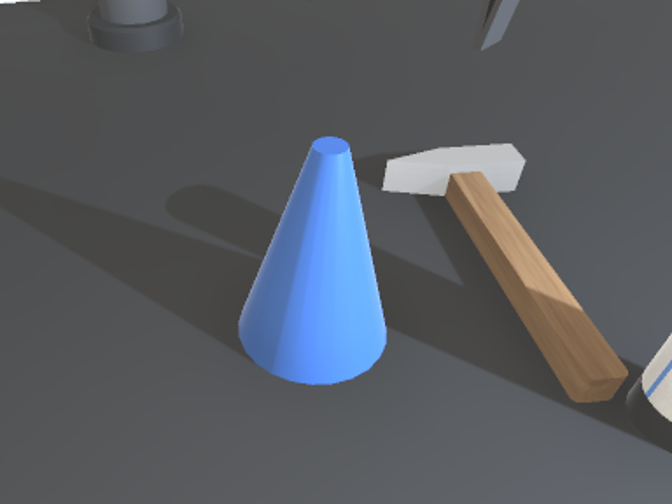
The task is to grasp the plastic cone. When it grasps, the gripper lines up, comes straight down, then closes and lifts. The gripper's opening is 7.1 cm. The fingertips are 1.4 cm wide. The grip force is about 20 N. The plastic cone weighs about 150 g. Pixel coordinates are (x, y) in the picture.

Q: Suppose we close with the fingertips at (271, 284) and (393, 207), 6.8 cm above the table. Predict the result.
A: A finger catches its edge, and pushes it aside.
